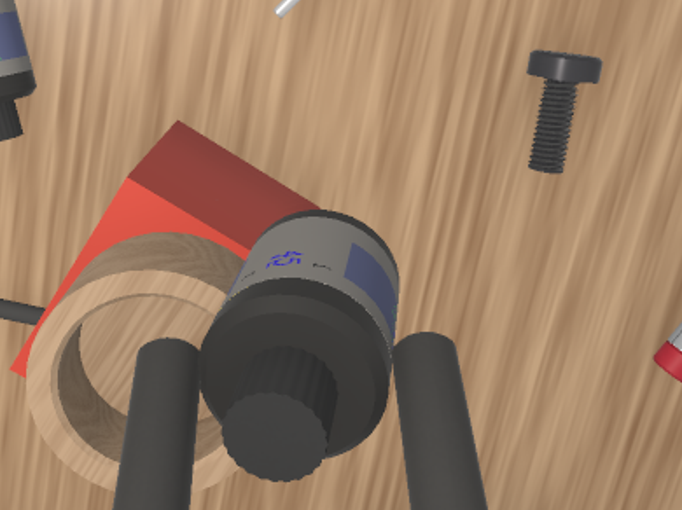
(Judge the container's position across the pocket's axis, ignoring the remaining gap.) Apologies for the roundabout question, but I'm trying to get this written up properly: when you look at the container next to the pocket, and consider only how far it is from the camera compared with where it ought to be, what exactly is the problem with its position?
It's too close to the camera

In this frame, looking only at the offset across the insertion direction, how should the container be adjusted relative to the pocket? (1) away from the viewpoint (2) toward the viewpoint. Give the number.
1

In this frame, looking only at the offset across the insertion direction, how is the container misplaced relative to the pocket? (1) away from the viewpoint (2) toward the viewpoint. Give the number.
2

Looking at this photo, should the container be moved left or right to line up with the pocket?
It should be moved left.

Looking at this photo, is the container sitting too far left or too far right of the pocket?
It's sitting too far right.

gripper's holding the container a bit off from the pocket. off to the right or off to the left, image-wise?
to the right

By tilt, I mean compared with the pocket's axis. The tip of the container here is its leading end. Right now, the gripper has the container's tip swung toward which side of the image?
Right

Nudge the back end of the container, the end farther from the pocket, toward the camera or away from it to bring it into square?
Toward the camera

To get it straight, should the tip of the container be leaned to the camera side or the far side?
Lean it 8° to the far side.
